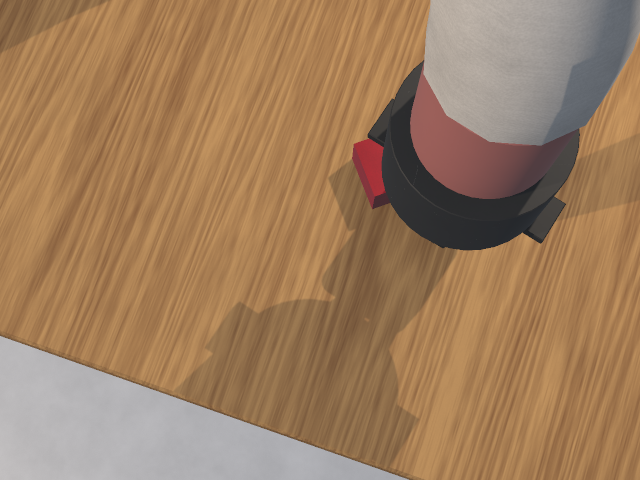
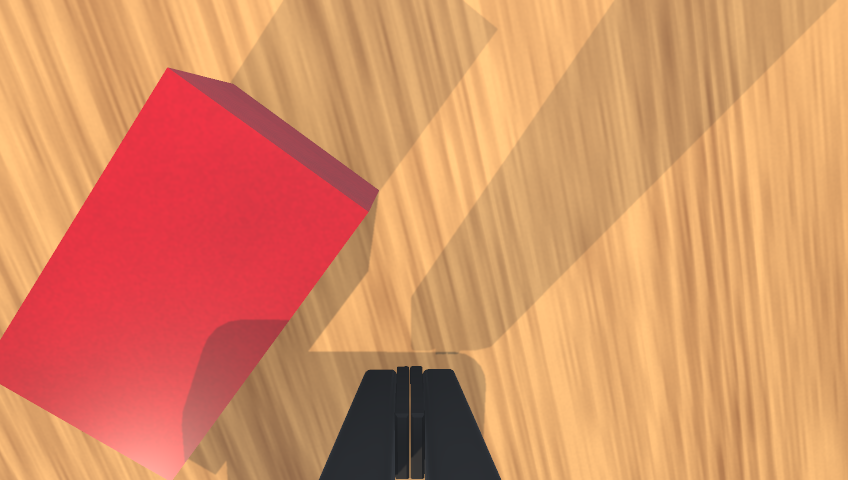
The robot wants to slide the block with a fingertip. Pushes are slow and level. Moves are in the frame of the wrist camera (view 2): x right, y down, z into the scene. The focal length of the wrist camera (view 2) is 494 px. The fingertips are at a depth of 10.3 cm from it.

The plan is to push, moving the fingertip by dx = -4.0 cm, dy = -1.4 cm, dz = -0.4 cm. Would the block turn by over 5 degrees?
Yes.
